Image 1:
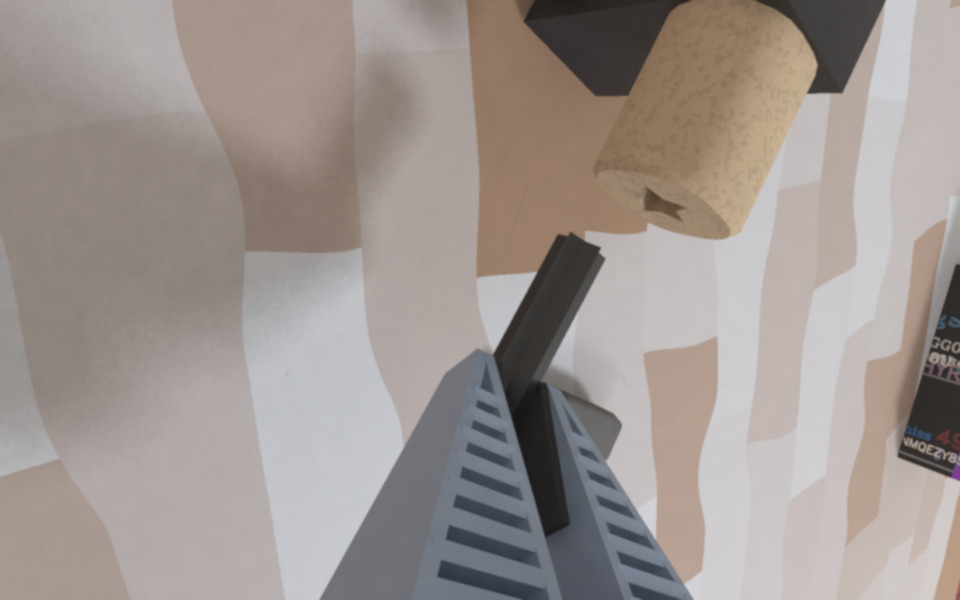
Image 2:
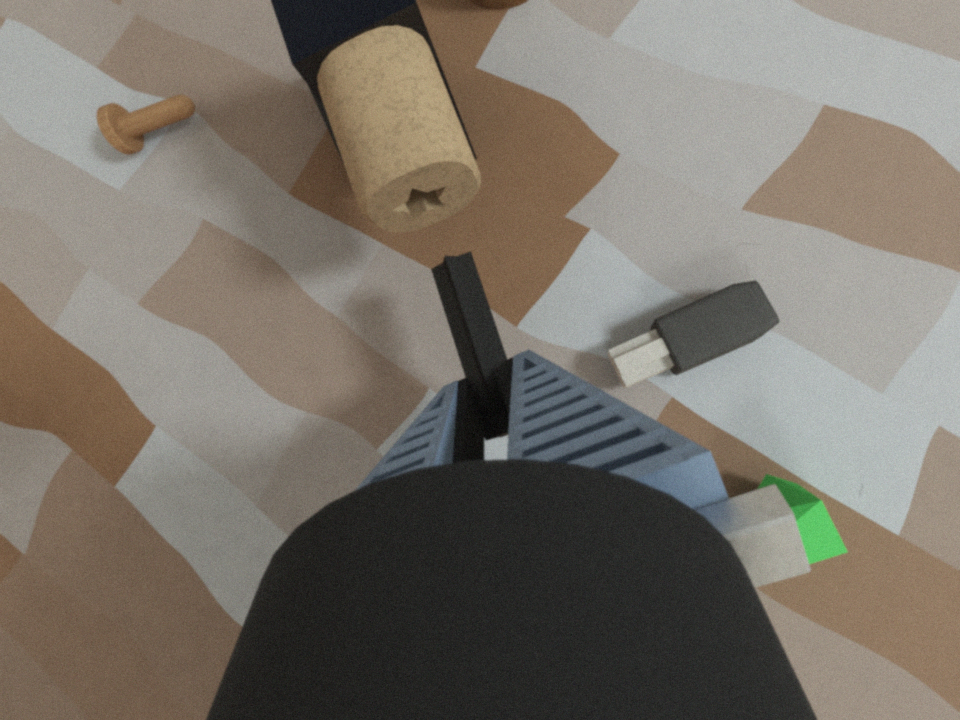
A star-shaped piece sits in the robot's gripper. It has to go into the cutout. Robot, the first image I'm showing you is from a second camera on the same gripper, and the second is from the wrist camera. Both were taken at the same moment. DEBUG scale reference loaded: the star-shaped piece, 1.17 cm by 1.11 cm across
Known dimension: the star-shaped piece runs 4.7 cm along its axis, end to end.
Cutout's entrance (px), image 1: [655, 203]
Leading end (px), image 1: [582, 244]
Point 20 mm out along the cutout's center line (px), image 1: [612, 293]
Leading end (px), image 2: [453, 262]
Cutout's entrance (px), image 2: [421, 202]
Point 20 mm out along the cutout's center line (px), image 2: [448, 275]
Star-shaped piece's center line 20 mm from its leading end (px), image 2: [476, 332]
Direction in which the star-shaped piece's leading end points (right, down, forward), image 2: [-0.30, -0.93, 0.21]
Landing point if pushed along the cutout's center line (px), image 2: [439, 224]
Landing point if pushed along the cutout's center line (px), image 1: [606, 197]
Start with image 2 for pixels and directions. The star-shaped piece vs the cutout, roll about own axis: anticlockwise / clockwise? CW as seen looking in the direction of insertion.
Anticlockwise
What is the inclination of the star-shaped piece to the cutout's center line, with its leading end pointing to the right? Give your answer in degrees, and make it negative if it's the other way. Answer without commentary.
+2.2
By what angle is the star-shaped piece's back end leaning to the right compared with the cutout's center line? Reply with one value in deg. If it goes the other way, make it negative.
-2.2
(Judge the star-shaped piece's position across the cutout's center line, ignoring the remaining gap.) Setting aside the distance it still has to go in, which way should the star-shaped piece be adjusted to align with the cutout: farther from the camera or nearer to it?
Nearer
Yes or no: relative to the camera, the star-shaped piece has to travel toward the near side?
Yes
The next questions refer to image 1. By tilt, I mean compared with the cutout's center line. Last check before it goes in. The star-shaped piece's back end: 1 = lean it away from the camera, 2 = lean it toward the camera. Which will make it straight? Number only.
1
